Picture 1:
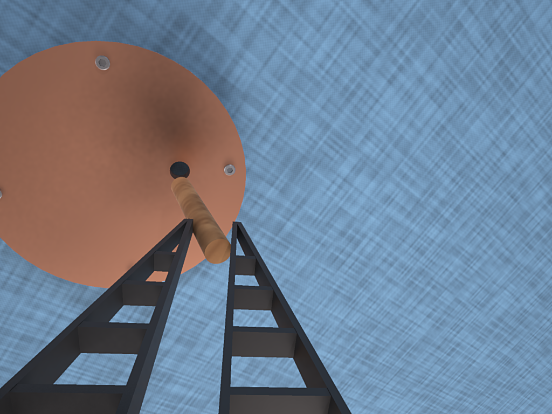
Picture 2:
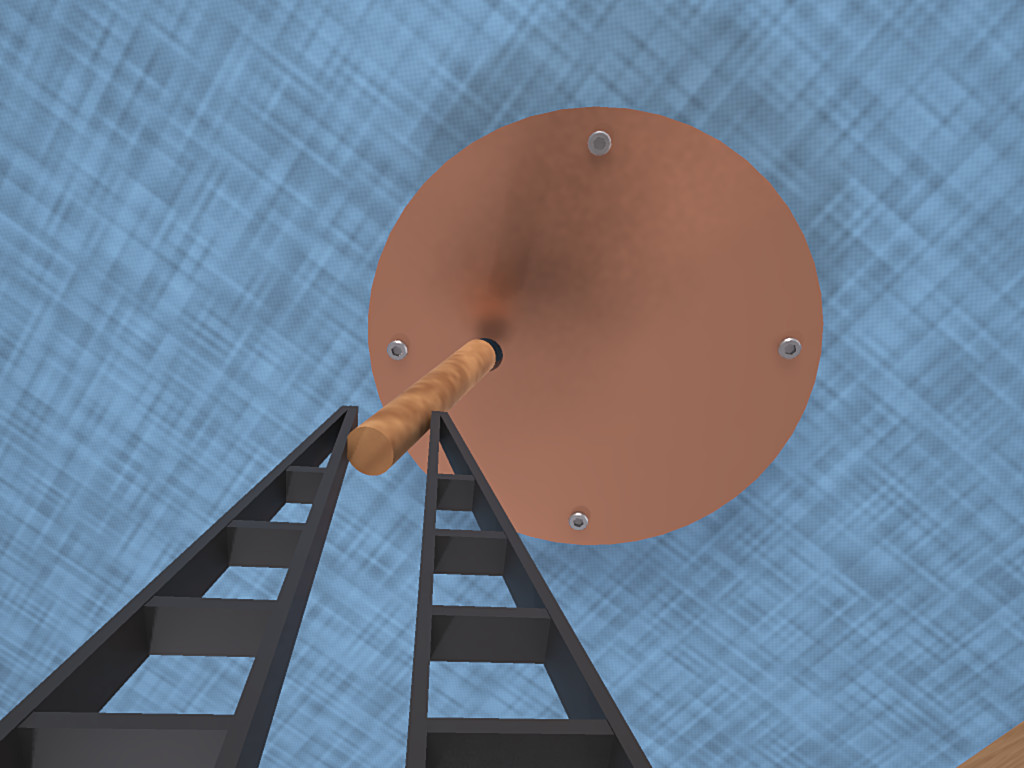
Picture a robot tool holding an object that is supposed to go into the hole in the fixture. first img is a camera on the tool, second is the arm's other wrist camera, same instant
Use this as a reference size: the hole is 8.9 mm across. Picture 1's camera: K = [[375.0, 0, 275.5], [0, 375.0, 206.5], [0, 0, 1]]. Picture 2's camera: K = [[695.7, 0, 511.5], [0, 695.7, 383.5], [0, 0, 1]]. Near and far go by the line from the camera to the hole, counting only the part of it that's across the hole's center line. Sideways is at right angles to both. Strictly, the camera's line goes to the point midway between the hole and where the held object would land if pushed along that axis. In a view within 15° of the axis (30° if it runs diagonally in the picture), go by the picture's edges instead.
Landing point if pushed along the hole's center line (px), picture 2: [485, 343]
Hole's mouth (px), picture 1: [179, 170]
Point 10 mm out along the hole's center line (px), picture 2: [479, 366]
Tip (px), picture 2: [478, 356]

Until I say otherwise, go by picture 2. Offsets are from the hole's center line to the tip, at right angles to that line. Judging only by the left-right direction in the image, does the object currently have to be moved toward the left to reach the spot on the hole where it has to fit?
No

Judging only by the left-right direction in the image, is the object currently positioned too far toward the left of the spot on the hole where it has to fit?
Yes
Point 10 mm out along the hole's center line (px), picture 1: [180, 177]
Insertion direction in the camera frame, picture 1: [-0.25, -0.38, 0.89]

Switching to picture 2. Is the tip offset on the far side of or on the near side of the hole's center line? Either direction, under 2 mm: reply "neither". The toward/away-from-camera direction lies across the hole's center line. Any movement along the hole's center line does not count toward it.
Near side

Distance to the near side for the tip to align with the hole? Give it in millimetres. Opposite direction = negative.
-2.8

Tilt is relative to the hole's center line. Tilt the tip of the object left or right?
Left

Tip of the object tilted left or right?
Right
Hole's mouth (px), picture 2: [485, 355]
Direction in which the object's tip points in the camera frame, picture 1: [-0.40, -0.38, 0.83]
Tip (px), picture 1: [181, 186]
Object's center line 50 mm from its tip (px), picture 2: [390, 432]
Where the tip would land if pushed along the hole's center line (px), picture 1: [180, 177]

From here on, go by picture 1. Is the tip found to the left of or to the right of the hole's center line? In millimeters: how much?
0.0 mm

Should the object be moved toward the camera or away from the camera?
toward the camera

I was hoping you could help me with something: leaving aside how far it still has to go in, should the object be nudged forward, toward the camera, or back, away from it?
forward
